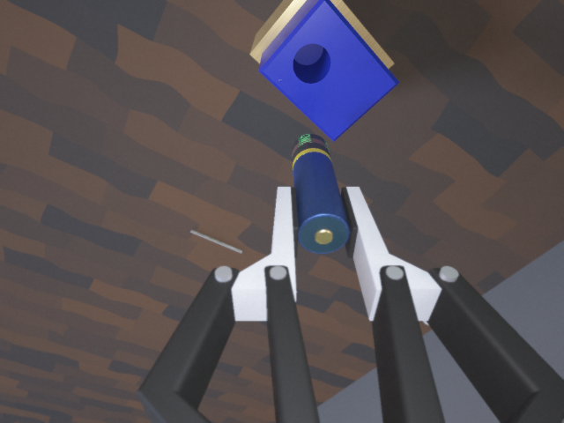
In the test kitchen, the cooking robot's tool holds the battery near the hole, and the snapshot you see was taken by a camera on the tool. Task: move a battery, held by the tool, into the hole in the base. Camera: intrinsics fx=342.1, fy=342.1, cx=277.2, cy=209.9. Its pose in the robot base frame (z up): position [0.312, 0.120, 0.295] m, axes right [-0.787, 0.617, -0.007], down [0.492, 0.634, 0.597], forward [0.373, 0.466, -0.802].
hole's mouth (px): (311, 64)
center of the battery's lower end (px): (309, 150)
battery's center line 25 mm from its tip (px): (313, 176)
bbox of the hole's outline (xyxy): [293, 43, 330, 83]
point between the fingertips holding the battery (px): (317, 201)
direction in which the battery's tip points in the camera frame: [0.00, -0.60, 0.80]
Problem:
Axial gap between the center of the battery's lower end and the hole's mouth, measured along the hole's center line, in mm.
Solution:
Unclear from nearly end-on: probably 18 to 38 mm. A look from the side would help.
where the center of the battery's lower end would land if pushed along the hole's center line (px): (306, 126)
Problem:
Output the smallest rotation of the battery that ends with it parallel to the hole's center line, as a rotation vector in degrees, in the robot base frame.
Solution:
[0, 0, 0]
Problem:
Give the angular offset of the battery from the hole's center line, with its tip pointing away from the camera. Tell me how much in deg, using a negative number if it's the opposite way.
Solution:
0
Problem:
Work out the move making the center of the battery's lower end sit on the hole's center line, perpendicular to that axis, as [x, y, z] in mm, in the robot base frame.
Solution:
[-21.8, -25.7, 0.0]
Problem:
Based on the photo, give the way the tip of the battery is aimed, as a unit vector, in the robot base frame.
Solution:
[0.01, 0.00, -1.00]
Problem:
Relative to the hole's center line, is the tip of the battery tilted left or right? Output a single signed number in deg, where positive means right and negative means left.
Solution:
0
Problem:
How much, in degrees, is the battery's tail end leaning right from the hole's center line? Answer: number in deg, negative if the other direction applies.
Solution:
0
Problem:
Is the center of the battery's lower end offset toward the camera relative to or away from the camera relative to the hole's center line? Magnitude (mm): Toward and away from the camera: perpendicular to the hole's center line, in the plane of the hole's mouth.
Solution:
32 mm away
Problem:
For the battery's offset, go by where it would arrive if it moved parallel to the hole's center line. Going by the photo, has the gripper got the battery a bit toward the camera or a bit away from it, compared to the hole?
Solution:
A bit away from the camera, 32 mm.
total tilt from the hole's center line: 0 degrees
